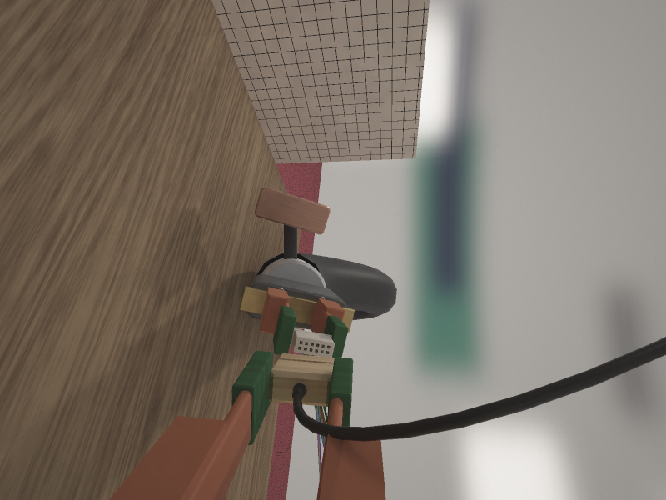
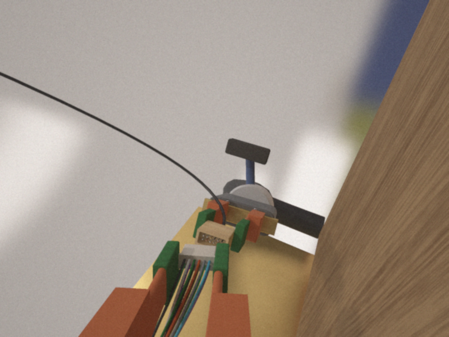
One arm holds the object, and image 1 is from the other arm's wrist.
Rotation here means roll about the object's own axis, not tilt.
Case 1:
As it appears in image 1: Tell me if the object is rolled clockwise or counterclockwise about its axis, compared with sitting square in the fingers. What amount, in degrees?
2° counterclockwise
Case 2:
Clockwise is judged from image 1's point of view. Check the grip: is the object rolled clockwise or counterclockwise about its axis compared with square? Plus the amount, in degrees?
2° counterclockwise
